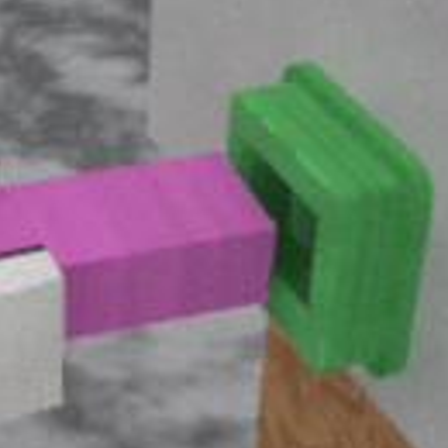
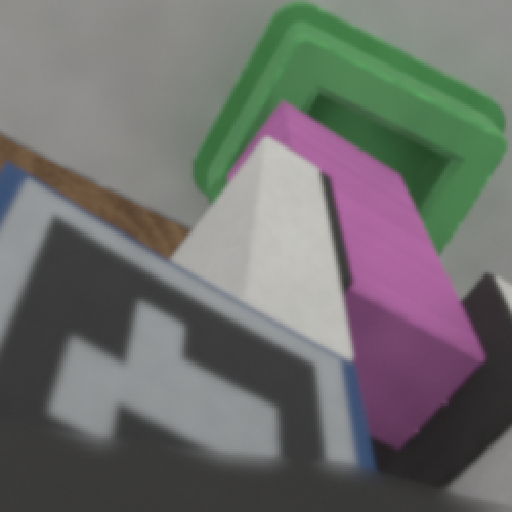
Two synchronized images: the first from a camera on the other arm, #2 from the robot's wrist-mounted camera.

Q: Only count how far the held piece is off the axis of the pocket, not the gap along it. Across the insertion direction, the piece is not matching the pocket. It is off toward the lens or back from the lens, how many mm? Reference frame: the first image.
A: Back from the lens, 5 mm.

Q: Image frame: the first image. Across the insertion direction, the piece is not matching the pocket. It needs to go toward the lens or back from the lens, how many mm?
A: Toward the lens, 5 mm.

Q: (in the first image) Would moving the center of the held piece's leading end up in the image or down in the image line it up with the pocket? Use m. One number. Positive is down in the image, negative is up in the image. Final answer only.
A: 0.001

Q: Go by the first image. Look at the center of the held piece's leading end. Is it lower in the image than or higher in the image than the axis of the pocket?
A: Higher

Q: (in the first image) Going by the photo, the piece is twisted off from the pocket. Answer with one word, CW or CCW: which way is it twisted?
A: CW
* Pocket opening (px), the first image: x=274, y=230
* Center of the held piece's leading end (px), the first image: x=244, y=225
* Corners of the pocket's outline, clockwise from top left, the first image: x=245, y=148, x=313, y=220, x=302, y=315, x=238, y=239
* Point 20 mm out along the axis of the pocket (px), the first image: x=112, y=259
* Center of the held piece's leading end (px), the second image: x=314, y=174
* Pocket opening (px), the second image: x=360, y=175
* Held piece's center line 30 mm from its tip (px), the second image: x=349, y=316
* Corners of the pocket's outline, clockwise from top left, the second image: x=319, y=96, x=453, y=162, x=398, y=247, x=266, y=186
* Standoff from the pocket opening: 0.001 m
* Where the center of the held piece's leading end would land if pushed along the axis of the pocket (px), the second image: x=313, y=170
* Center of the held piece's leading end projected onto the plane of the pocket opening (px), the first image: x=254, y=224

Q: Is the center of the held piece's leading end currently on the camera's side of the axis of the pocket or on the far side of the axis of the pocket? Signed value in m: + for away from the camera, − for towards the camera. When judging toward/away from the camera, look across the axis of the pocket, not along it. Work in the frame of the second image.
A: -0.002
